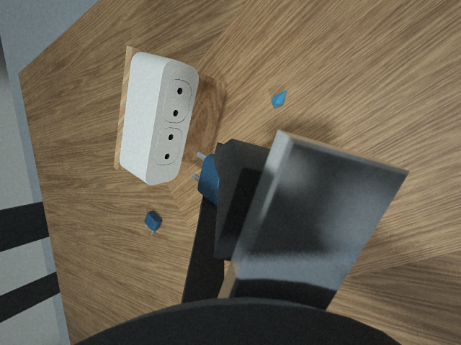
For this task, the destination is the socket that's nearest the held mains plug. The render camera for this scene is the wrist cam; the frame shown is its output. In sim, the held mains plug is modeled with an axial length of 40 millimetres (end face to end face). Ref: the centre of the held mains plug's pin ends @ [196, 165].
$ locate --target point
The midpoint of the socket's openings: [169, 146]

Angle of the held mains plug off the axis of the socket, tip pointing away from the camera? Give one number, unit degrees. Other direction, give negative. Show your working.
Tip at [196, 165]
20 mm back along its center line: [210, 174]
If it were straight, that would be at [215, 175]
The difference has a component of 3.2 px toward the camera
At about 0.66 px/mm, that's 3.2 / 0.66 = 4.8 mm
Its rear end leans asin(4.8 / 20) = 14° that way, so its tip points away from the camera
Answer: 14
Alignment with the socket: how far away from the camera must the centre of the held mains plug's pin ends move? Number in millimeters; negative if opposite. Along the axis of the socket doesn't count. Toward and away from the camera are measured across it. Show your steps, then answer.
Tip at [196, 165], socket at [169, 146]
Gap along the axis ≈ 41.8 mm
Pushed straight in, it lands at [162, 147]
Its miss has a component of 6.0 px toward the camera
Scale that way ≈ 0.8 px/mm
Offset = 6.0 / 0.8 = 7.5 mm
Answer: 7.5
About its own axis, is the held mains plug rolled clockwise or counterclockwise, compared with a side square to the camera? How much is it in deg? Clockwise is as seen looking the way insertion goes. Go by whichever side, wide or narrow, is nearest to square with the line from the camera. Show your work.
Across its tip, its midline runs from [193, 178] to [199, 151]
Square to the camera, that would run from [188, 176] to [204, 153]
So it's rolled about 28° counterclockwise
Answer: Counterclockwise, 28°
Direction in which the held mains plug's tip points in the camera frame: [-0.66, -0.39, 0.65]
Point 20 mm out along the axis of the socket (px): [184, 154]
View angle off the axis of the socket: 47°
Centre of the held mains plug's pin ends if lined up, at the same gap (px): [202, 164]
